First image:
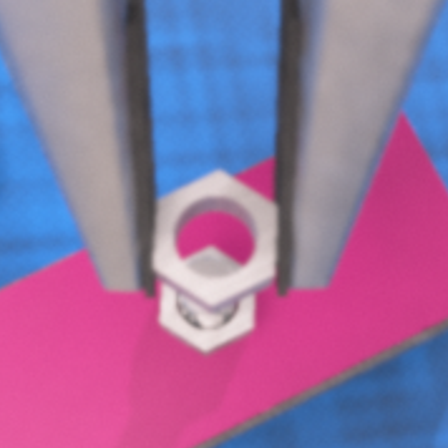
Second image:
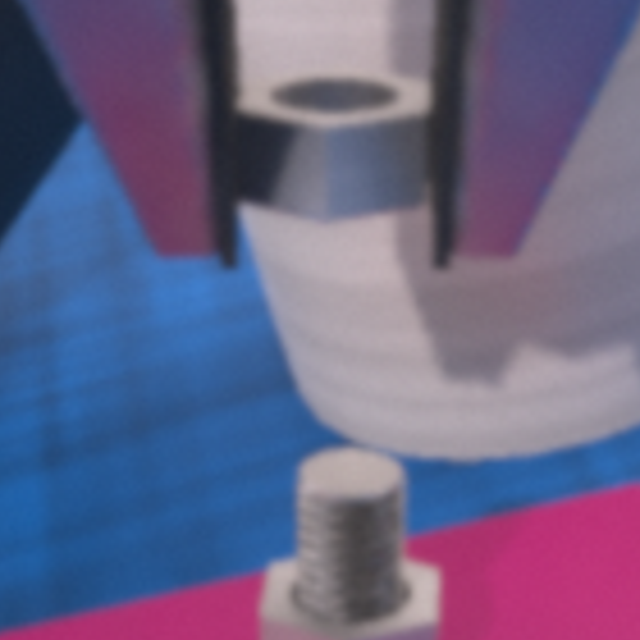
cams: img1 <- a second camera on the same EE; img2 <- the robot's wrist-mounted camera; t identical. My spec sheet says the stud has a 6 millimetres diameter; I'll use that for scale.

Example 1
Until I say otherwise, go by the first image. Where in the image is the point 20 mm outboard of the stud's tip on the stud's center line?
(204,240)

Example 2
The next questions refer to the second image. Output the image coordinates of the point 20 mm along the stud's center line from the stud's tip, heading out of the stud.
(352,117)

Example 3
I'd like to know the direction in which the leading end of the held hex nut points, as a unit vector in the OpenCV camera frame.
[0.00, 0.95, 0.32]

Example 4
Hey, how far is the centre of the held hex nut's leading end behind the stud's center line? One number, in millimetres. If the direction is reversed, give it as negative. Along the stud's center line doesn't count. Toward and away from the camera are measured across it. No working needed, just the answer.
0

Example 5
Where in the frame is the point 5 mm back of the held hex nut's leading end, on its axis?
(335,97)

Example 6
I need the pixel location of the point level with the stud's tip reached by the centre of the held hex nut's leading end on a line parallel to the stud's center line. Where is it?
(335,470)

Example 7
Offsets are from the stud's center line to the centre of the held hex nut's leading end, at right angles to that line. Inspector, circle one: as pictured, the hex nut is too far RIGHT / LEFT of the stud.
Left

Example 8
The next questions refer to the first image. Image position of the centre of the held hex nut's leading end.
(215,250)

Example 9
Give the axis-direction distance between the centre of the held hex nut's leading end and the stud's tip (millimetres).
16

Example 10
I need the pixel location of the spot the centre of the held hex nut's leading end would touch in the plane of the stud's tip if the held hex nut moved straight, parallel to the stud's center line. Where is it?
(216,284)

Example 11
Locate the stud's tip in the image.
(207,285)

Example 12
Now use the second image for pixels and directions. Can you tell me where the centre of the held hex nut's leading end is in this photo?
(335,190)

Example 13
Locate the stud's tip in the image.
(351,470)

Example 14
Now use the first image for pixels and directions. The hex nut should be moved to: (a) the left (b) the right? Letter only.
a

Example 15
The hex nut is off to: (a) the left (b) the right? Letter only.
b
